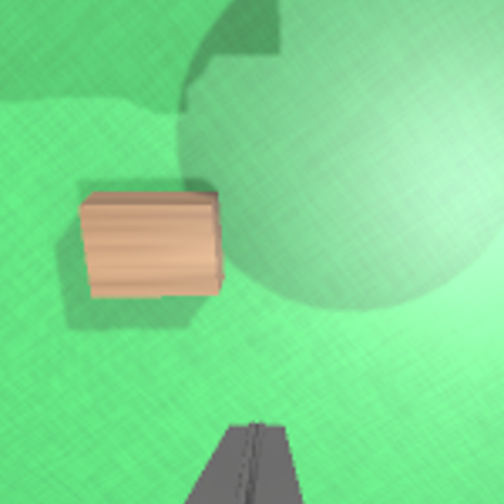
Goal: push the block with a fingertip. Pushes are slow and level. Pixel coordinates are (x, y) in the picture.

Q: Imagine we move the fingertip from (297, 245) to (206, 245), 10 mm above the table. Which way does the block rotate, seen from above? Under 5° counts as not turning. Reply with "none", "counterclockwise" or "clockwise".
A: none
